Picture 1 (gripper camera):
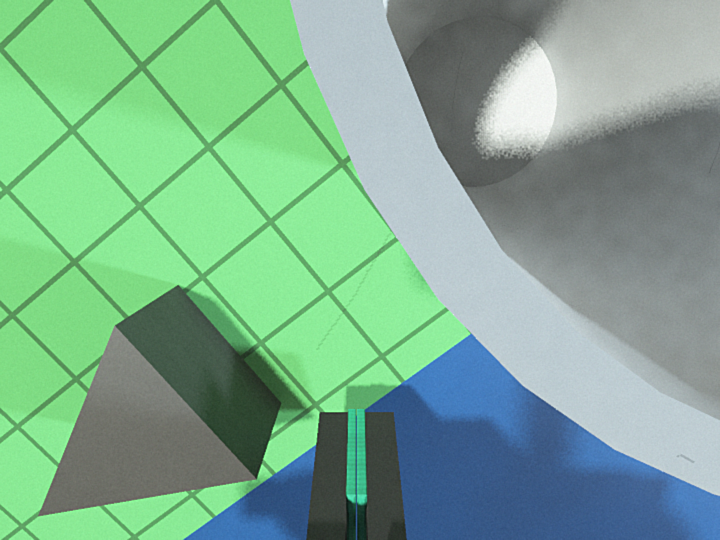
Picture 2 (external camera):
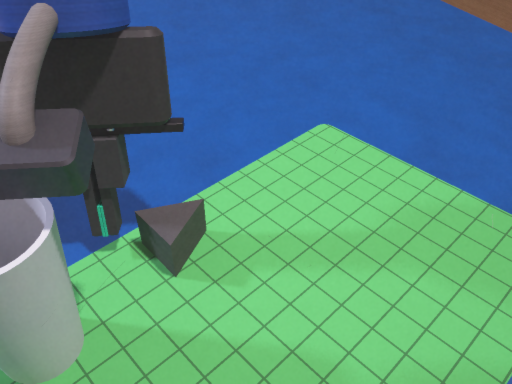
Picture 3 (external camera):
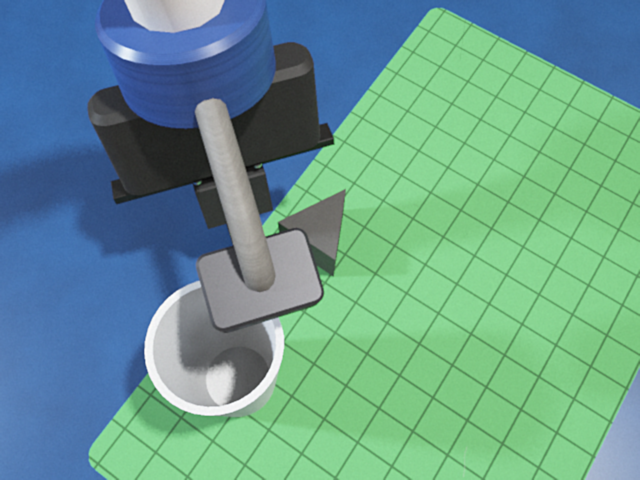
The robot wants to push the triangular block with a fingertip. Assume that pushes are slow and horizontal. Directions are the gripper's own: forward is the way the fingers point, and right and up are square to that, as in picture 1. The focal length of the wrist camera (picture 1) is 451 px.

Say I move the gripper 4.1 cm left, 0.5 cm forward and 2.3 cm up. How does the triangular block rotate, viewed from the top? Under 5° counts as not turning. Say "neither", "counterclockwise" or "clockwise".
counterclockwise
